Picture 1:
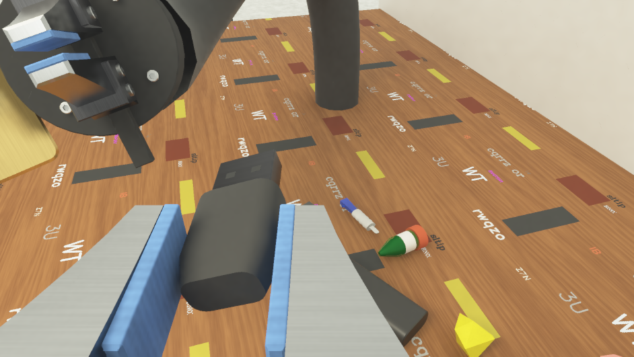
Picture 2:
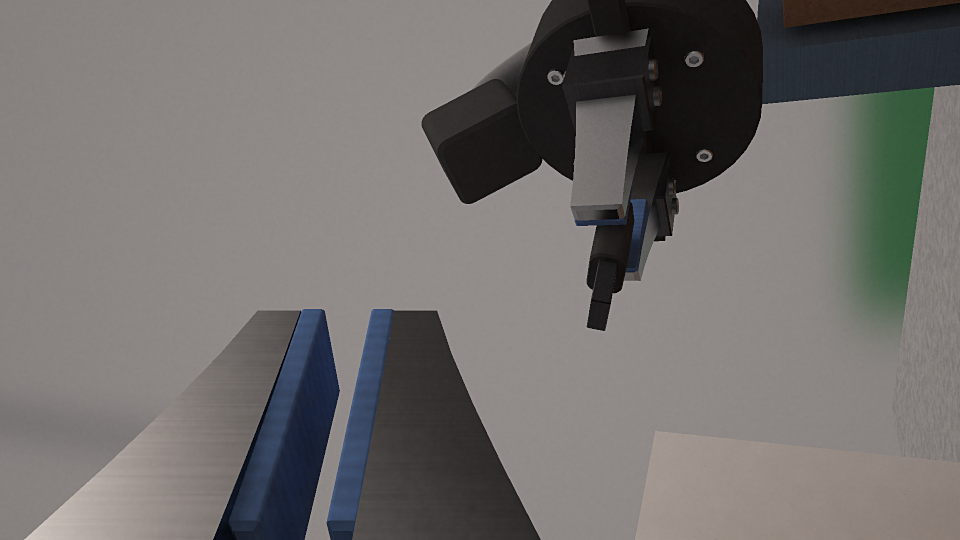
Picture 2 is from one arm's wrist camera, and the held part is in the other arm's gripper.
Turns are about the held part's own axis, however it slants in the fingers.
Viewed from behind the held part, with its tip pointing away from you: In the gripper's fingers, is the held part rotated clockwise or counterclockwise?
counterclockwise

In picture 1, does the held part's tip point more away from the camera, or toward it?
away
